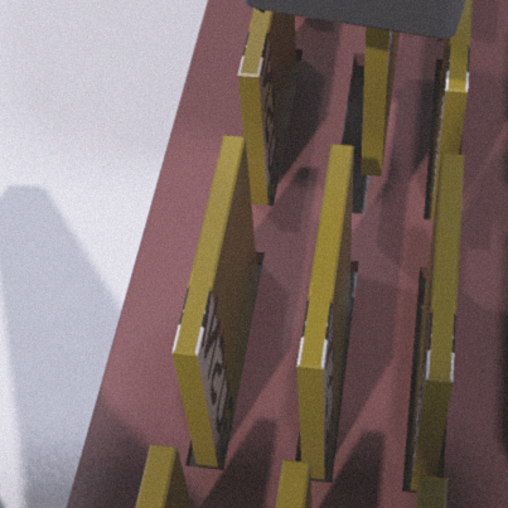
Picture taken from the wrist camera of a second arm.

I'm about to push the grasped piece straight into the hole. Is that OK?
No. Move the grasped piece 2.5 mm to the left and 3.1 mm away from the viewer. Then push it straight in.
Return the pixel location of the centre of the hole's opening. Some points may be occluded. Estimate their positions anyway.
[359, 128]
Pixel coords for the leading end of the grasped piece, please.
[382, 94]
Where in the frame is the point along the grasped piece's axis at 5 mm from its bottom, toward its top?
[384, 60]
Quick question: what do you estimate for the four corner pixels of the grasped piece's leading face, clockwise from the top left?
[383, 20], [401, 21], [381, 177], [360, 176]
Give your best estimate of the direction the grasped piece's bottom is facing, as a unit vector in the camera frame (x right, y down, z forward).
[0.04, 0.62, 0.79]
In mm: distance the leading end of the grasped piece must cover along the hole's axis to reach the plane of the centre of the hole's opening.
8.9 mm
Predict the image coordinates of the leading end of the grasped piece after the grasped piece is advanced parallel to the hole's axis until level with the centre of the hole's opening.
[379, 149]
